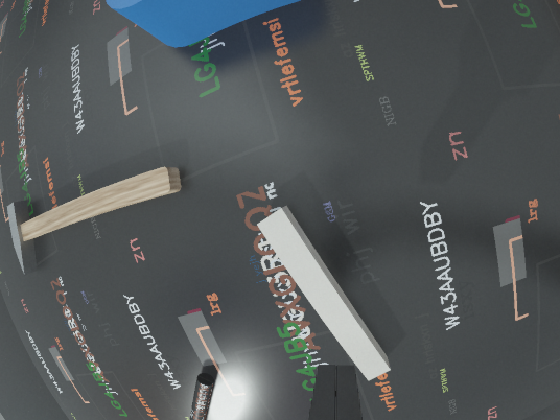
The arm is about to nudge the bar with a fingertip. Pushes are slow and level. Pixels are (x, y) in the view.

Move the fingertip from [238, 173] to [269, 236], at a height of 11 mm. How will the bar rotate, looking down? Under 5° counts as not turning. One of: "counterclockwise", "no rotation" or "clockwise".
no rotation
